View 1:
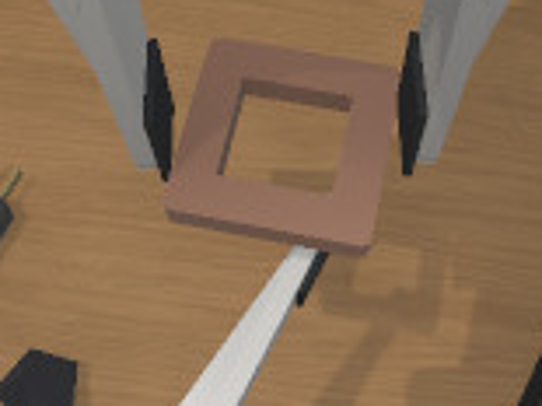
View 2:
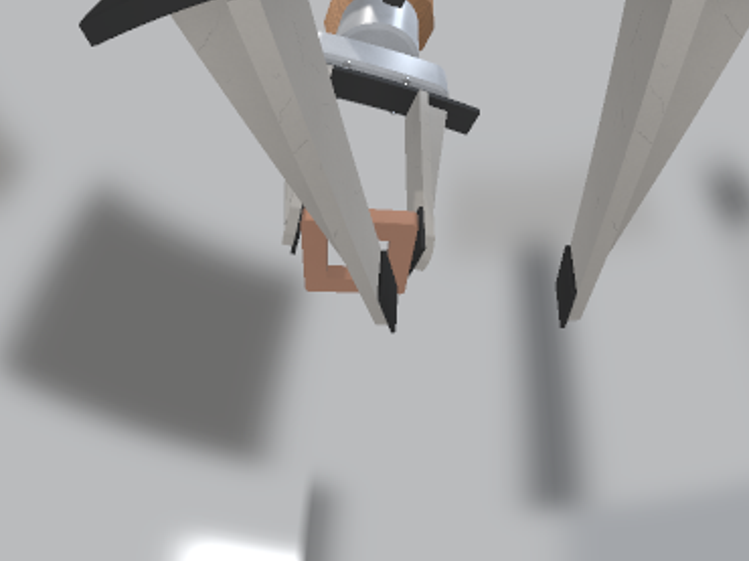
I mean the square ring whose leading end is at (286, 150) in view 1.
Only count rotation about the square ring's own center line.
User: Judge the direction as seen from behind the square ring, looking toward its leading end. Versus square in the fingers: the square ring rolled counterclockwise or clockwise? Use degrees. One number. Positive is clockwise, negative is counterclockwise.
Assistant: 13

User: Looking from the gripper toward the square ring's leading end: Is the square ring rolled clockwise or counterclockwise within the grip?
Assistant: clockwise

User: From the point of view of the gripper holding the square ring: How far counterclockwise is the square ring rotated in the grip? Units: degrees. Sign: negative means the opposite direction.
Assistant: -13
